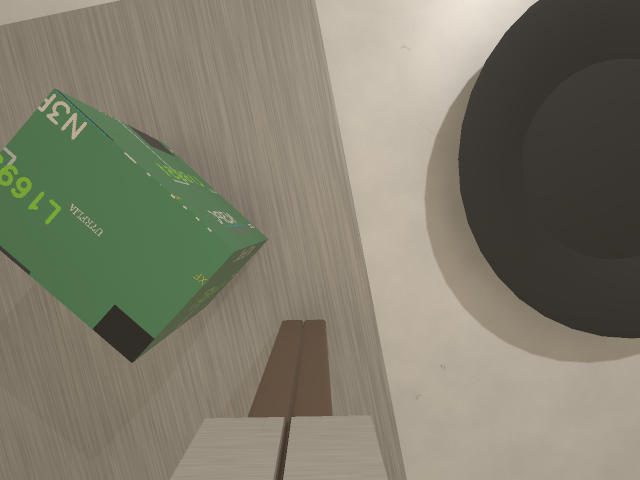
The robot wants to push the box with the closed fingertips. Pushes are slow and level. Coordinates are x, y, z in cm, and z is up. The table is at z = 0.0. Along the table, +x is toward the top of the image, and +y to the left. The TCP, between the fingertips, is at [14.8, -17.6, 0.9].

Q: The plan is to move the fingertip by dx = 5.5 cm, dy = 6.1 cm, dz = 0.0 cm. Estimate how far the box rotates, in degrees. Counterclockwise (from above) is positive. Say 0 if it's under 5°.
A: 0

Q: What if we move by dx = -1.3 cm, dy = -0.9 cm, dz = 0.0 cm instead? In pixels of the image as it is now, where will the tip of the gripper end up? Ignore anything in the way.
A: [319, 355]
